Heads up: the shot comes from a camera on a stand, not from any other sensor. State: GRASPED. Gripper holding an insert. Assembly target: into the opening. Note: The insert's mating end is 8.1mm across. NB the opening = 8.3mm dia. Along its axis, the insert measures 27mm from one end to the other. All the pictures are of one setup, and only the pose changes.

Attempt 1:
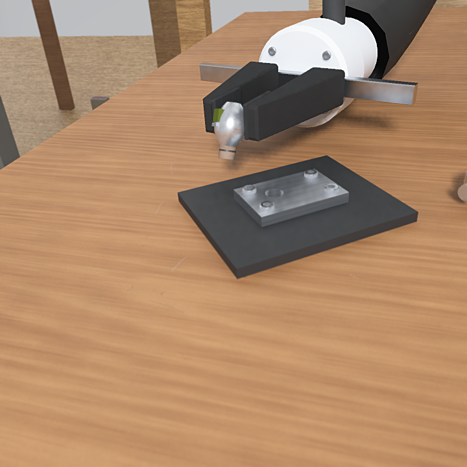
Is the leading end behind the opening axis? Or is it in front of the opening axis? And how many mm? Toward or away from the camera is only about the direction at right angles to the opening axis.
Behind, 22.8 mm
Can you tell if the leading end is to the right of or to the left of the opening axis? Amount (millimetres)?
Left, 21.7 mm
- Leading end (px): (226, 159)
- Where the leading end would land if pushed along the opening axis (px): (227, 173)
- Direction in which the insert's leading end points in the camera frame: [-0.13, 0.98, 0.16]

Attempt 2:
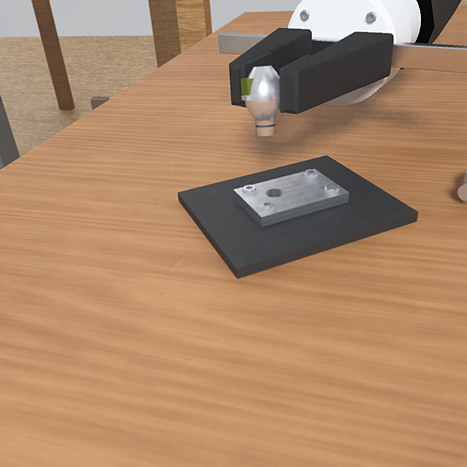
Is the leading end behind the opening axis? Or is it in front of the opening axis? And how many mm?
In front, 5.3 mm
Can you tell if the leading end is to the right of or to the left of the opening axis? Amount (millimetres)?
Left, 3.2 mm
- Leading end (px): (265, 134)
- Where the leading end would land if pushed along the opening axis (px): (267, 198)
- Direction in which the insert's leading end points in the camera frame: [0.07, 0.94, 0.35]

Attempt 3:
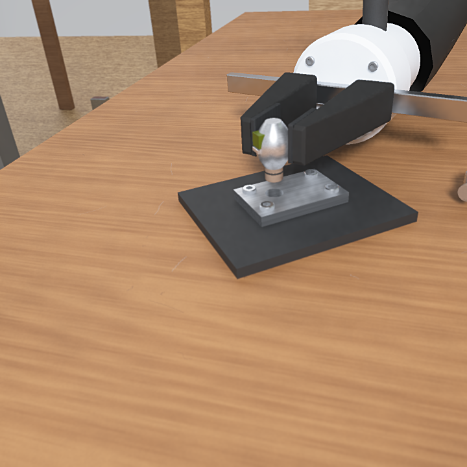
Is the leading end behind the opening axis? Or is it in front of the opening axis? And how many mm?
0.0 mm
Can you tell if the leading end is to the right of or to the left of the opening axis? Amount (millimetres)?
0.0 mm
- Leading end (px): (274, 178)
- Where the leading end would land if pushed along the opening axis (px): (274, 192)
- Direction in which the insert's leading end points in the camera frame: [0.06, 0.84, 0.54]
